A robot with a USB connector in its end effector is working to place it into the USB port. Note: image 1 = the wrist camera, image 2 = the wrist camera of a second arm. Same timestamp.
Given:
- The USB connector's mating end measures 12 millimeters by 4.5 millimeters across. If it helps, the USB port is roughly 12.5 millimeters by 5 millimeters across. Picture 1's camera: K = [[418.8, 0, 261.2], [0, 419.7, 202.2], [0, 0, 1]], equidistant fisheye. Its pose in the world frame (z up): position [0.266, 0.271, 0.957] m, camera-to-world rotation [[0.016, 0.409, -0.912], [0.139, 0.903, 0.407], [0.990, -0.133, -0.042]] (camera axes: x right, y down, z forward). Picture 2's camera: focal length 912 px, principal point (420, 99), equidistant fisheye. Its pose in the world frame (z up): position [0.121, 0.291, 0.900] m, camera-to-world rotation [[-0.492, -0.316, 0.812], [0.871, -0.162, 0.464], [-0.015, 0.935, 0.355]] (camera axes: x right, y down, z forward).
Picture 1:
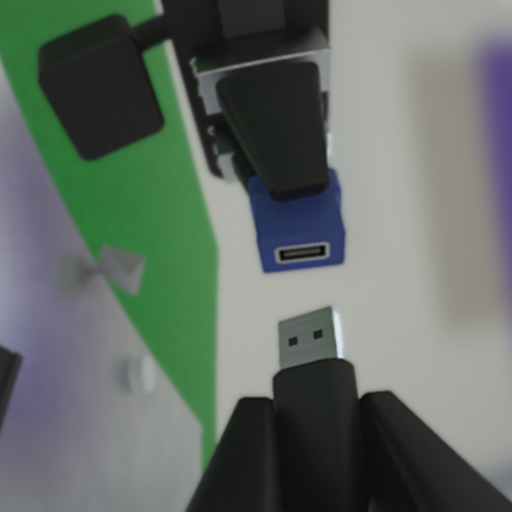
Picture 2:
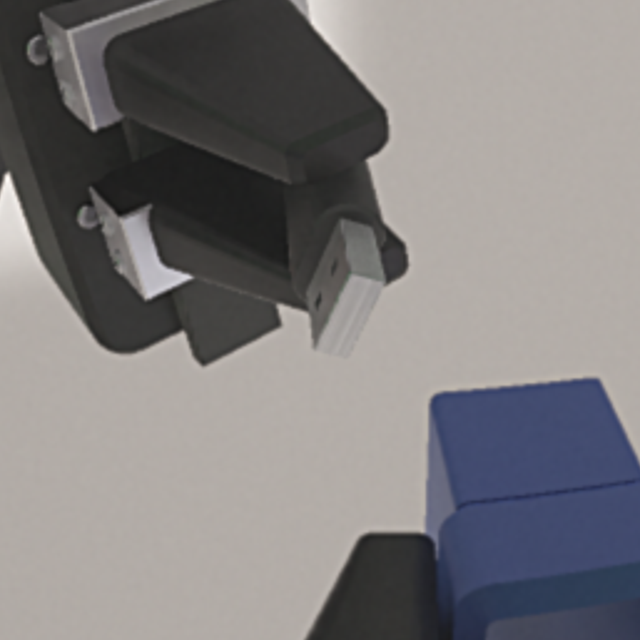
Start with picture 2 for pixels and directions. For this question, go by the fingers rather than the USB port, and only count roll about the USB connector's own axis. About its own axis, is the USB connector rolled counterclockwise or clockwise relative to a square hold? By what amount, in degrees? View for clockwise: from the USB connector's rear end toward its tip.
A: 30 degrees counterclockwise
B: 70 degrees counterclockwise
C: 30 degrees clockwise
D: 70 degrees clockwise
A
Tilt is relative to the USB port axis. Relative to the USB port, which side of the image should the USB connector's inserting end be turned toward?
Left
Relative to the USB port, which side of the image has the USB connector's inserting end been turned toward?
Right
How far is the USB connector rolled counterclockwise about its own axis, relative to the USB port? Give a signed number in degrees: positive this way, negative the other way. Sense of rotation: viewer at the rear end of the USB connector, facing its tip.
23
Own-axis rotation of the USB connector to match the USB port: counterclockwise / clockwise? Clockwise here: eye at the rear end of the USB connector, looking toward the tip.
clockwise
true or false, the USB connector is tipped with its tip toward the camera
false
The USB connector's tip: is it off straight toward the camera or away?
Away, by 2°.
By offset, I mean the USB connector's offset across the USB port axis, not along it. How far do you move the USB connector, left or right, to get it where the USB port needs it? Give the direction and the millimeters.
12.5 mm right
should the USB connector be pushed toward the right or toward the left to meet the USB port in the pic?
toward the right
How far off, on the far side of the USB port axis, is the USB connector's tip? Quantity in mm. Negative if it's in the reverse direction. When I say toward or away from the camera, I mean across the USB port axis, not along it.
-3.3
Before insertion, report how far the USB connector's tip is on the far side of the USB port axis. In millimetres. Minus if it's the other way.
-3.3
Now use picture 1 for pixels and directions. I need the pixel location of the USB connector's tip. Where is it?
(308, 317)
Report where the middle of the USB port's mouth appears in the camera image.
(302, 253)
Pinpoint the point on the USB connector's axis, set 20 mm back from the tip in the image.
(315, 411)
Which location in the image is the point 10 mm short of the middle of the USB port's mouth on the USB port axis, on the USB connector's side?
(306, 284)
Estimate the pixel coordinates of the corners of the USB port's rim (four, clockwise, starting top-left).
(278, 250), (325, 244), (325, 255), (280, 261)
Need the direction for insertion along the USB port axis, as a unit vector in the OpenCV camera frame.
[-0.04, -0.71, 0.70]
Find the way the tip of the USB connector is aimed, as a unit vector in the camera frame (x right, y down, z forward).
[-0.01, -0.69, 0.72]
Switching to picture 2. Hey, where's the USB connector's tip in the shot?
(348, 317)
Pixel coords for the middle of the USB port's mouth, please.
(508, 476)
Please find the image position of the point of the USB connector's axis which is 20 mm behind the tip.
(333, 227)
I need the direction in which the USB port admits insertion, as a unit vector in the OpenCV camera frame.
[0.14, 0.37, -0.92]
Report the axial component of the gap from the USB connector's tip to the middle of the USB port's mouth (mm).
26.4
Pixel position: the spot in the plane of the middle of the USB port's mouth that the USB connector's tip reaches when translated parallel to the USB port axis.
(371, 482)
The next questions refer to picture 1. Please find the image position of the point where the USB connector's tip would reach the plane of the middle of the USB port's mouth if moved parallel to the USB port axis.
(295, 221)
